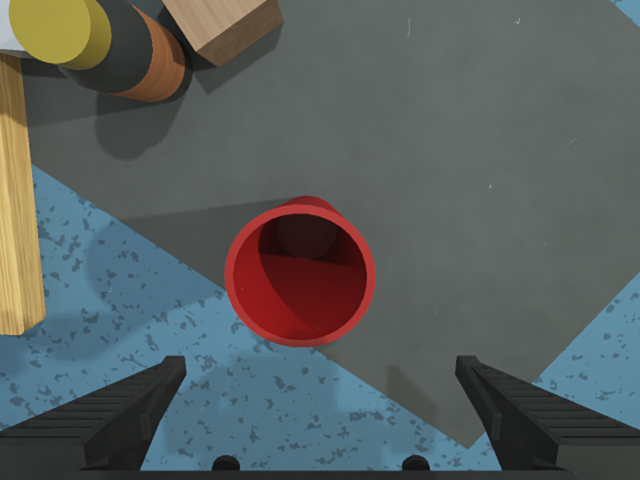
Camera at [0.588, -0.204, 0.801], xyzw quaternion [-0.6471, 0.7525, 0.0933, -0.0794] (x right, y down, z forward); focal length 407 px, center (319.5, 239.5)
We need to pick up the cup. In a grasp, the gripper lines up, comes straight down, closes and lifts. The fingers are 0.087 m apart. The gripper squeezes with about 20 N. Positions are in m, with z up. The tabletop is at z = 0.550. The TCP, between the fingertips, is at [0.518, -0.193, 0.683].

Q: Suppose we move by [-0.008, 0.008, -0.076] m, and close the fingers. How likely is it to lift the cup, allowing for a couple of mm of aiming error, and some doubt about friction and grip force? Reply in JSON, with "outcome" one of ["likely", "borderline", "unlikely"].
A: {"outcome": "borderline"}

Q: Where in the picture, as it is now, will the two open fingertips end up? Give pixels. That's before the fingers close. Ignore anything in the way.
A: [222, 300] and [393, 300]

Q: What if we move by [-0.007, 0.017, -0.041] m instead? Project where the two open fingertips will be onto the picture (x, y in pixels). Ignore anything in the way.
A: [182, 333] and [385, 333]

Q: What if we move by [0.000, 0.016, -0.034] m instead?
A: [174, 325] and [388, 325]
